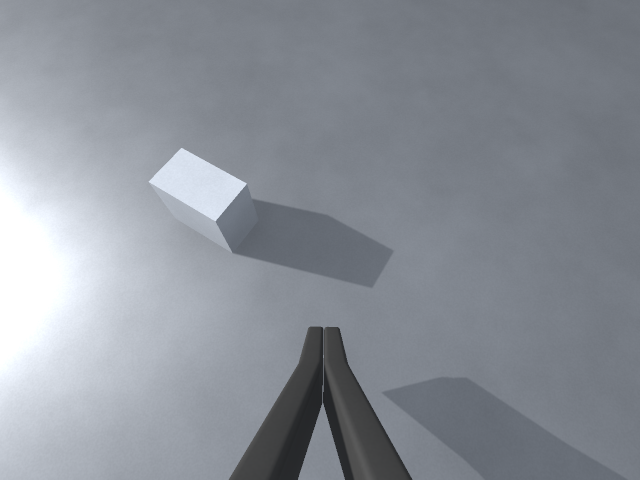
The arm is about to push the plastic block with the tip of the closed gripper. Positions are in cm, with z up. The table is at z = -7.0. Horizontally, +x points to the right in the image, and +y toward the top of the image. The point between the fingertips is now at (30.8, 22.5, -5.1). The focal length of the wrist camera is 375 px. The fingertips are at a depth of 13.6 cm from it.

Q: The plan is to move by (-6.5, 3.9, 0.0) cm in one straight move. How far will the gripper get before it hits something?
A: All the way

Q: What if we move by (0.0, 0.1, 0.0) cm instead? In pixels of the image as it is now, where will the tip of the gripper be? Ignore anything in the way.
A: (323, 344)

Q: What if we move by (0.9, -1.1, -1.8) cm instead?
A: (345, 385)
